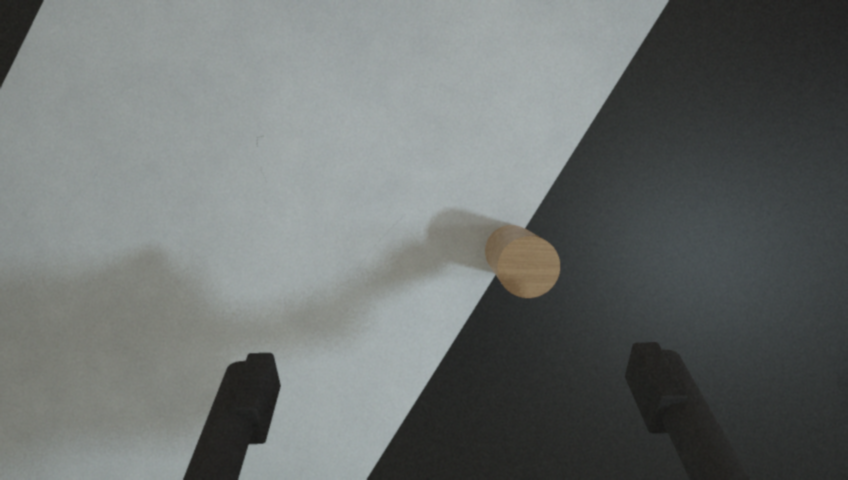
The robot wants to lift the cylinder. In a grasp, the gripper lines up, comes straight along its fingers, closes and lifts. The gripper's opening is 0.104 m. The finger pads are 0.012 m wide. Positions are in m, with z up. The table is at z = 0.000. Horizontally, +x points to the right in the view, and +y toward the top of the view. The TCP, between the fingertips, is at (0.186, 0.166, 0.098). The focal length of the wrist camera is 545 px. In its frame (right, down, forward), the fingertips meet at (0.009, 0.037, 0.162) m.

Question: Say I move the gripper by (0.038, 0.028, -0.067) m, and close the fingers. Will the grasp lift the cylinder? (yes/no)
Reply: yes

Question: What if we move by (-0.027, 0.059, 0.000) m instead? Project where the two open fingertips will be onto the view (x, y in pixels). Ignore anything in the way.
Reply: (174, 169) and (542, 159)

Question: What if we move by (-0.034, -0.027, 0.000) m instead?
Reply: (167, 456) and (510, 447)

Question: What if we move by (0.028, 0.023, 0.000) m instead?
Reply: (371, 294) and (727, 284)

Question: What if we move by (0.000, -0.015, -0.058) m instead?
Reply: (316, 353) and (572, 346)
